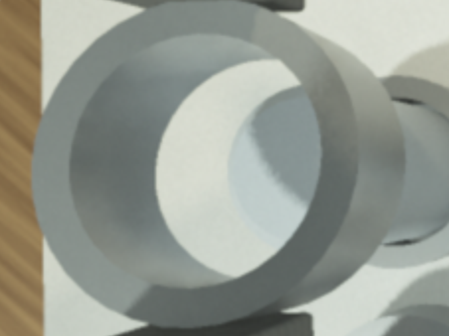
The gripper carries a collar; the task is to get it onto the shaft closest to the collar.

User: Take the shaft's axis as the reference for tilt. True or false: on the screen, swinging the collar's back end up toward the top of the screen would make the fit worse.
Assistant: True
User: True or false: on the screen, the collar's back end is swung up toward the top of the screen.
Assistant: True
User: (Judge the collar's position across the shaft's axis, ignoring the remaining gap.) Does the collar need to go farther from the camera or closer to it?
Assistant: Farther from the camera, by 1.8 mm.
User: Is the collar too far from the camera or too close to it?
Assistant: Too close to the camera, by 1.8 mm.
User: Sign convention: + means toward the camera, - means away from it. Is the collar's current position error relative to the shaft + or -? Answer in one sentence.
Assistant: The error is +.
